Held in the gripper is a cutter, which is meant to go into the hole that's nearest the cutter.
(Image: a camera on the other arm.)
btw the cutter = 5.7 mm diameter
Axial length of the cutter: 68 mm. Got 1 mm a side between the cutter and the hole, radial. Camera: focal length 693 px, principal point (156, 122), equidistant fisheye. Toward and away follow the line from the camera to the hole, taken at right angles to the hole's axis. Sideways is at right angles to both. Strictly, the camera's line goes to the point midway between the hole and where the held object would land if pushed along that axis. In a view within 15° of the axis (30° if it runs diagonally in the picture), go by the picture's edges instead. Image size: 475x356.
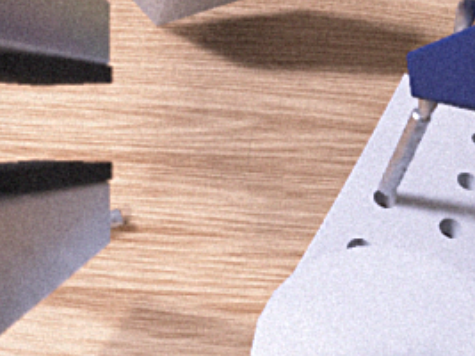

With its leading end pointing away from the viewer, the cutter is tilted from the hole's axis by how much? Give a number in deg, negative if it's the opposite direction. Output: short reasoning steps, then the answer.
Leading end at (386, 189)
50 mm back along its center line: (448, 56)
If it were straight, that would be at (436, 55)
The difference has a component of 4.0 px away from the viewer
At about 2.24 px/mm, that's 4.0 / 2.24 = 1.8 mm
Its back end leans asin(1.8 / 50) = 2° that way, so its leading end points toward the viewer
=> -2

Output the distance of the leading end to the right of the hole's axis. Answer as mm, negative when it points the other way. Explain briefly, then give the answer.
Leading end at (386, 189), hole at (385, 198)
Gap along the axis ≈ 3.4 mm
Pushed straight in, it lands at (383, 196)
Its miss has a component of 2.5 px to the left
Scale that way ≈ 3.31 px/mm
Offset = 2.5 / 3.31 = 0.8 mm
=> -0.8

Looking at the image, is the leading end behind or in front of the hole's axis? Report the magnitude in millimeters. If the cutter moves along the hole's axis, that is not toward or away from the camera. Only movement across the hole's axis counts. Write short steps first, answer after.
Leading end at (386, 189), hole at (385, 198)
Gap along the axis ≈ 3.4 mm
Pushed straight in, it lands at (383, 196)
Its miss has a component of 0.7 px away from the viewer
Scale that way ≈ 2.43 px/mm
Offset = 0.7 / 2.43 = 0.3 mm
=> 0.3 mm behind

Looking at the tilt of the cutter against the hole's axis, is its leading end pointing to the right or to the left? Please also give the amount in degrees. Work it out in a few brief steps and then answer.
Leading end at (386, 189)
50 mm back along its center line: (448, 56)
If it were straight, that would be at (436, 55)
The difference has a component of 11.4 px to the right
At about 3.98 px/mm, that's 11.4 / 3.98 = 2.9 mm
Its back end leans asin(2.9 / 50) = 3° that way, so its leading end points to the left
=> 3° left
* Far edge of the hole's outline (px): (388, 189)
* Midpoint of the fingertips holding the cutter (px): (434, 72)
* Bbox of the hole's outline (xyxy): [373, 188, 397, 208]
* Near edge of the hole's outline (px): (382, 207)
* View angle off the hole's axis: 44°
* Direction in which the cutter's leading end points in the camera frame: [-0.09, 0.72, 0.69]
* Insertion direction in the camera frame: [-0.03, 0.72, 0.69]
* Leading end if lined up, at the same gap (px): (388, 191)
